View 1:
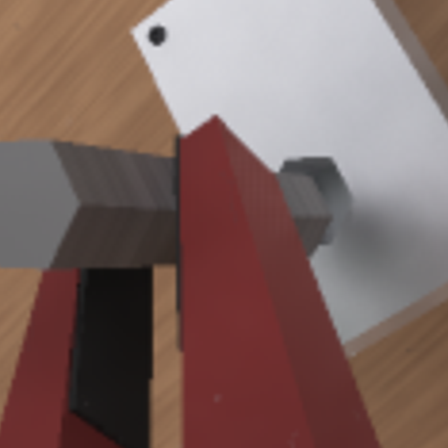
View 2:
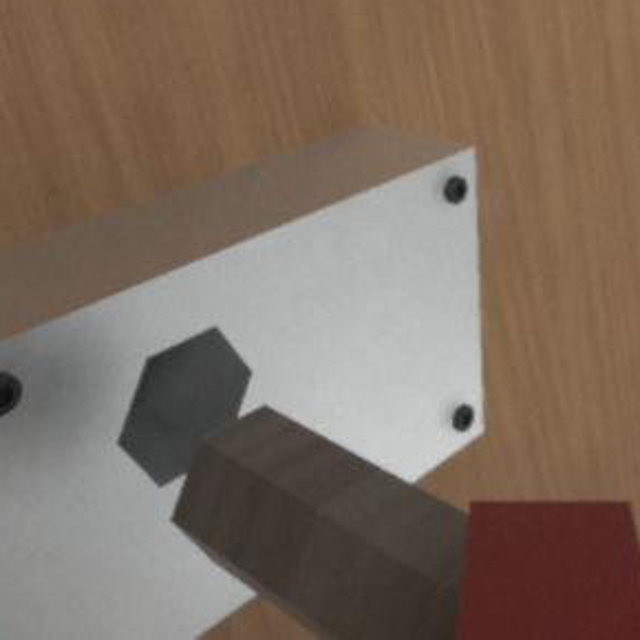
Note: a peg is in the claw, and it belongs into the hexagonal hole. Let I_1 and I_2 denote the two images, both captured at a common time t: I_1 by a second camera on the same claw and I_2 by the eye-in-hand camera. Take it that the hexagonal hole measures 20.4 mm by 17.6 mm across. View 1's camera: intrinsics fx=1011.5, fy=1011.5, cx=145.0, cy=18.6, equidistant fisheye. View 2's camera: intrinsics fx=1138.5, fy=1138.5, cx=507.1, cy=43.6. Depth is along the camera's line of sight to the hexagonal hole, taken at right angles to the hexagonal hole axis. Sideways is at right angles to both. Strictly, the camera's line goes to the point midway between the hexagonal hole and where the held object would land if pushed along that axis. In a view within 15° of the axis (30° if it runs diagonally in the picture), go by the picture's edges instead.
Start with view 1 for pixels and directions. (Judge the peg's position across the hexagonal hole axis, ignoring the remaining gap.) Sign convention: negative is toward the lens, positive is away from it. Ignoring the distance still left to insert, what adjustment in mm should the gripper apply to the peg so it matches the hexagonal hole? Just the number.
4.2

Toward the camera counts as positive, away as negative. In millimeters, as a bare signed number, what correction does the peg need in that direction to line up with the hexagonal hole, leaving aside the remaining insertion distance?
-4.2

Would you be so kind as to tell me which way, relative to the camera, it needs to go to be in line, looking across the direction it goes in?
Away from the camera

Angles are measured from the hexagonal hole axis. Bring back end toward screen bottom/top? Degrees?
Toward screen top, 2°

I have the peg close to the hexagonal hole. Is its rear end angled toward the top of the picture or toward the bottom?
Bottom

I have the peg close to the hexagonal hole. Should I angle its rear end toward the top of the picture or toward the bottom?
Top

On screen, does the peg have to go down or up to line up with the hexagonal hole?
Up

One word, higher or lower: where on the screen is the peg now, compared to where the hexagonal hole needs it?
lower

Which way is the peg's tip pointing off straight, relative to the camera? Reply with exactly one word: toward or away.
away
